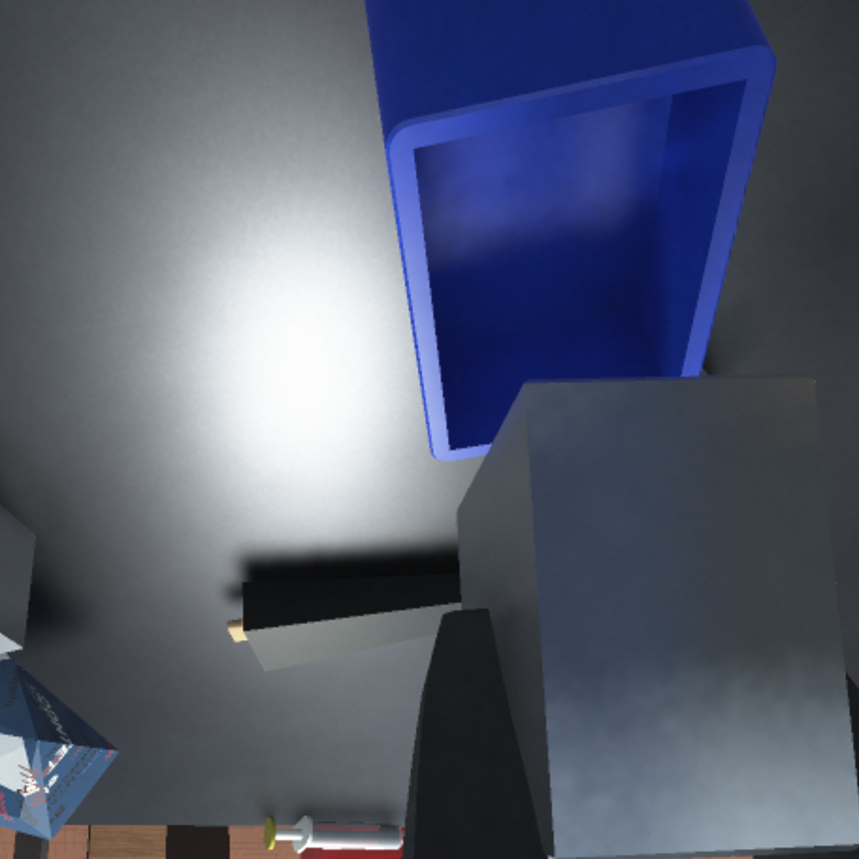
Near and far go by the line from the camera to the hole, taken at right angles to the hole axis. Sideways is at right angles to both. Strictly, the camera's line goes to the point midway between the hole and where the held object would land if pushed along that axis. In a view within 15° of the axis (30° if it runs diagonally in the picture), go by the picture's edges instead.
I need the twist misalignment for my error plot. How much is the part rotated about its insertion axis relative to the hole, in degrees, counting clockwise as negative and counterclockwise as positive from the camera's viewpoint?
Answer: -11°

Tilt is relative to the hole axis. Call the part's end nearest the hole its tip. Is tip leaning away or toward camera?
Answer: toward

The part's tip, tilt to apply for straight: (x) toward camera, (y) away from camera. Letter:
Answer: y

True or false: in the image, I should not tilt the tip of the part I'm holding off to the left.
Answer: False

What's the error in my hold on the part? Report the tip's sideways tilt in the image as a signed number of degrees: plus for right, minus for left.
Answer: 9°

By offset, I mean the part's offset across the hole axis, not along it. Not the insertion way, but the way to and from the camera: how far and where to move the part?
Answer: 8.1 mm closer to the camera
